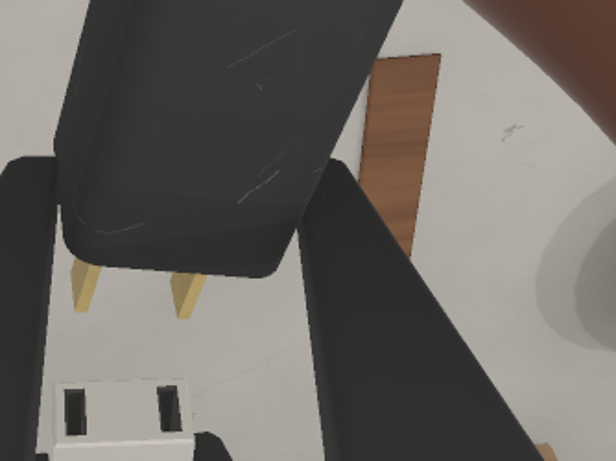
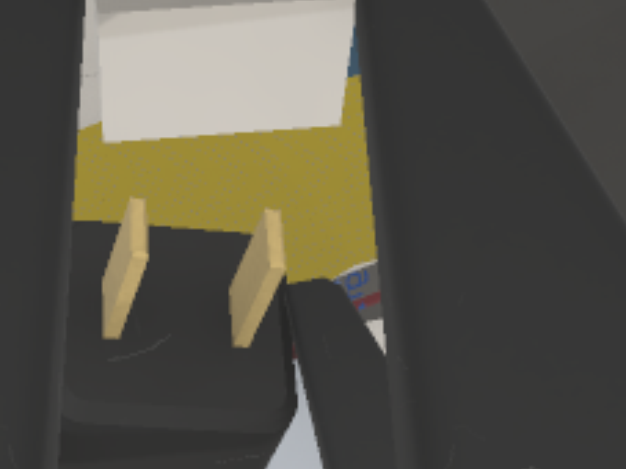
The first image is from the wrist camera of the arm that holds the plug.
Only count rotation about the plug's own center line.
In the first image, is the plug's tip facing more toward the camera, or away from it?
Away
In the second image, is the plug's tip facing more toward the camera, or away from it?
Toward
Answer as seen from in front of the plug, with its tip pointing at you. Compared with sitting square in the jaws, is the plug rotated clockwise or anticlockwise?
Clockwise
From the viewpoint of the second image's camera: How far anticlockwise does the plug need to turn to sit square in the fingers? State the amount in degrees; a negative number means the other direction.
+8
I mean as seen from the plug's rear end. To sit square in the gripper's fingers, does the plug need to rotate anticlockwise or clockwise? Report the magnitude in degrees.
Clockwise, 8°
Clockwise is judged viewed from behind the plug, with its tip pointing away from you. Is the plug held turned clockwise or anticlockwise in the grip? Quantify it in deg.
Anticlockwise, 8°
